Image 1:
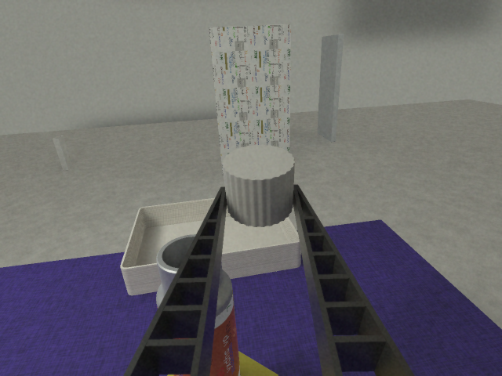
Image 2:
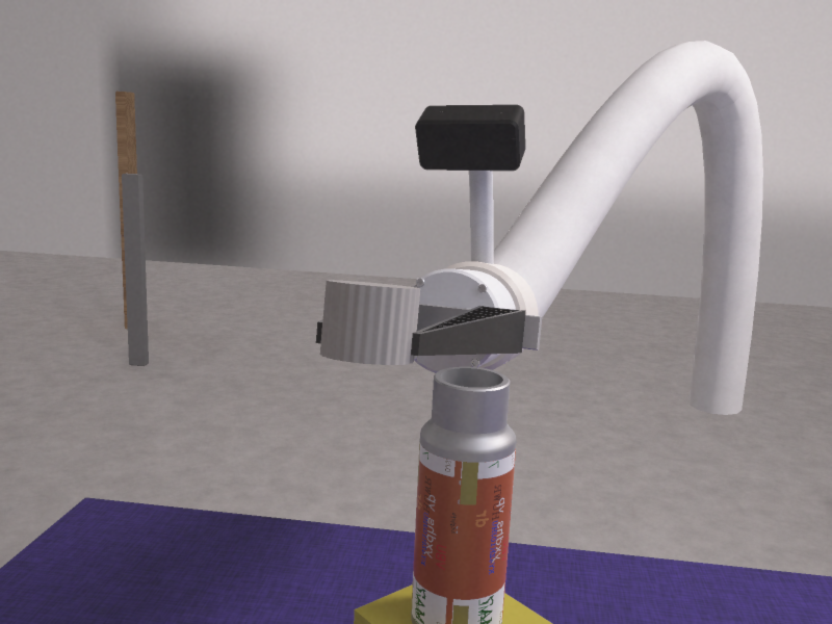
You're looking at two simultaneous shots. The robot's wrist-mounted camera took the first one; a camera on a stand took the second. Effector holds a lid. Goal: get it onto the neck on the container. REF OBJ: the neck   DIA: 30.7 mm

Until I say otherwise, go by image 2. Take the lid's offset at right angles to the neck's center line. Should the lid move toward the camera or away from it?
away
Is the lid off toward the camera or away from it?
toward
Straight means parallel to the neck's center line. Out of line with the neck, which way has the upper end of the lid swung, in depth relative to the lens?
Away from the lens
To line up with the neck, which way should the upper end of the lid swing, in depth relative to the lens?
Toward the lens
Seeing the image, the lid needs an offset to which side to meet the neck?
The right
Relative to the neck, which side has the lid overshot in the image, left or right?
Left
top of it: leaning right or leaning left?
right
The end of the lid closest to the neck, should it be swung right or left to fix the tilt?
It should be swung right.
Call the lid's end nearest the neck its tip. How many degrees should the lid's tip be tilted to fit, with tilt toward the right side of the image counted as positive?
2°
